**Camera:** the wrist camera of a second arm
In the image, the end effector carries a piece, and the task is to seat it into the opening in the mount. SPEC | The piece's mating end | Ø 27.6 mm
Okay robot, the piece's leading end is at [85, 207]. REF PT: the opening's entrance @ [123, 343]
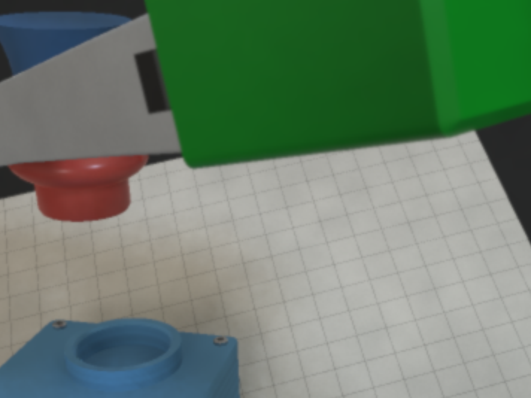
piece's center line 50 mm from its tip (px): [64, 40]
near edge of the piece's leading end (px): [86, 221]
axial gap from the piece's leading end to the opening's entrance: 0.0499 m
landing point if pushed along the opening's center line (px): [103, 347]
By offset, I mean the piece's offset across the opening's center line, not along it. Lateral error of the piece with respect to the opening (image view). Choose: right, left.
Left
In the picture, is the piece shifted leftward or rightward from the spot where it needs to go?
It's shifted leftward.
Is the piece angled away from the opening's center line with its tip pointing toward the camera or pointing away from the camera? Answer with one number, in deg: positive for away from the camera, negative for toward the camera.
0
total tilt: 0°
